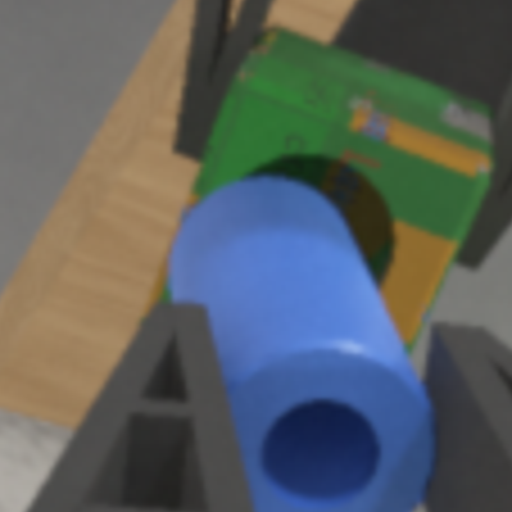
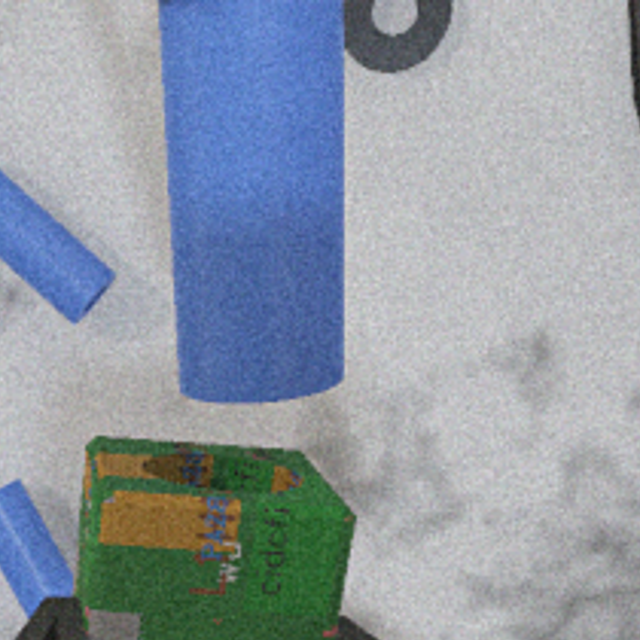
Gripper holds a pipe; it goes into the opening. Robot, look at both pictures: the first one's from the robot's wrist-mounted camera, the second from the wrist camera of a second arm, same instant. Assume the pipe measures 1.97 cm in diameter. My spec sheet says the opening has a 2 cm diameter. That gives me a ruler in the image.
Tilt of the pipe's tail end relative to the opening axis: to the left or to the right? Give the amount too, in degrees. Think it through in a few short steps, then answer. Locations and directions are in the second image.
Tip at (260, 381)
30 mm back along its center line: (252, 115)
If it were straight, that would be at (298, 113)
The difference has a component of 45.0 px to the left
At about 8.99 px/mm, that's 45.0 / 8.99 = 5.0 mm
Its tail end leans asin(5.0 / 30) = 10° that way, so its tip points to the right
Answer: Left, 10 deg
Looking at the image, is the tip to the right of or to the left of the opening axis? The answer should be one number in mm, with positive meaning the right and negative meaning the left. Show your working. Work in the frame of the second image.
Tip at (260, 381), opening at (222, 472)
Gap along the axis ≈ 11.1 mm
Pushed straight in, it lands at (247, 472)
Its miss has a component of 25.7 px to the right
Scale that way ≈ 8.15 px/mm
Offset = 25.7 / 8.15 = 3.2 mm
Answer: 3.2
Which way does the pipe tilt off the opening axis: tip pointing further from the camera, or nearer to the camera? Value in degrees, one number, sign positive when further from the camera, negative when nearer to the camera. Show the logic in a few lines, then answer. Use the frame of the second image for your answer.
If it were straight, the pipe would be seen about 81° from end-on
It's seen about 76° from end-on
Its tail end leans 81 - 76 = 5° nearer to the camera, so its tip points further from the camera
Answer: 5
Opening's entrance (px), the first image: (304, 242)
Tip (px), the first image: (261, 268)
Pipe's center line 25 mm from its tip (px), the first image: (283, 340)
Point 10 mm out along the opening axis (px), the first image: (295, 267)
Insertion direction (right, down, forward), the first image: [0.23, -0.41, 0.88]
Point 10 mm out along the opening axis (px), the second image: (232, 390)
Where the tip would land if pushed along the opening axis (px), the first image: (272, 240)
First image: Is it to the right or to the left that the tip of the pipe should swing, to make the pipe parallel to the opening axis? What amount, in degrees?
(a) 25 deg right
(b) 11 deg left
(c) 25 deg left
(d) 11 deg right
d
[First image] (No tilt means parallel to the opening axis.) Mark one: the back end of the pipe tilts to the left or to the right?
right
